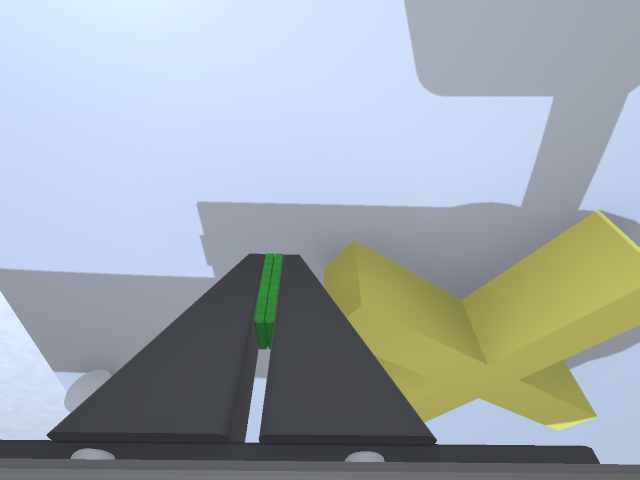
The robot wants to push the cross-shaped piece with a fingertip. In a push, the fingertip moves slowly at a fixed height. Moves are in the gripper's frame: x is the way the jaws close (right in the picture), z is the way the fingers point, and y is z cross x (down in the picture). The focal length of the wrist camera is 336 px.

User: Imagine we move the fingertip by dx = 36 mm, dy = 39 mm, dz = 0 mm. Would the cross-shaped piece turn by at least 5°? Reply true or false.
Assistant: true

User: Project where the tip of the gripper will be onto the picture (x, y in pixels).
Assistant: [387, 349]

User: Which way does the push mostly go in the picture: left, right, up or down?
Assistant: right

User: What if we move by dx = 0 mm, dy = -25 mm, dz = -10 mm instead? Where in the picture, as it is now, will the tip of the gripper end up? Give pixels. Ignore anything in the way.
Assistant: [263, 213]

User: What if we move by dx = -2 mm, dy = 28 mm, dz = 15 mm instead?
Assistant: [279, 293]
